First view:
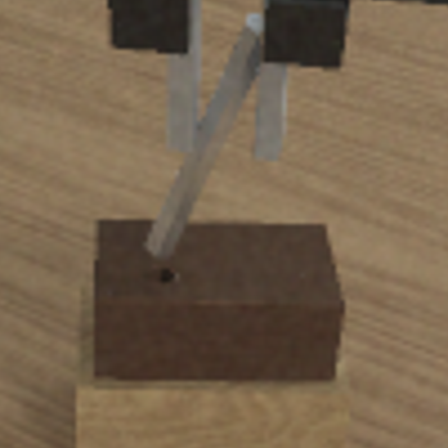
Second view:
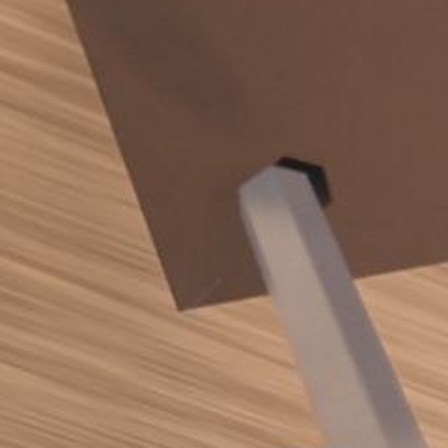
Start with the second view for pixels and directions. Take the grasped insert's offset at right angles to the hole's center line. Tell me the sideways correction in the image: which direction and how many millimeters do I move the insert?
Right, 2 mm

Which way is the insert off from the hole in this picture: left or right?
left

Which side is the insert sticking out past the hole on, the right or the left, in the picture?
left

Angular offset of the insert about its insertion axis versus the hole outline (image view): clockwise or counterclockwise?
clockwise

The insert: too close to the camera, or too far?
Too close

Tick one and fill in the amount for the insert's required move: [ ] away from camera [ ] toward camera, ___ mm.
Away from camera, 2 mm

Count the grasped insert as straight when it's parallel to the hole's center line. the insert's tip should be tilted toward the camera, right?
no

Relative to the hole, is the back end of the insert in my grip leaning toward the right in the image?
Yes

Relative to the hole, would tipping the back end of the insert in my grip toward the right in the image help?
No

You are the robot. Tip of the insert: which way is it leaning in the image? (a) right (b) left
b
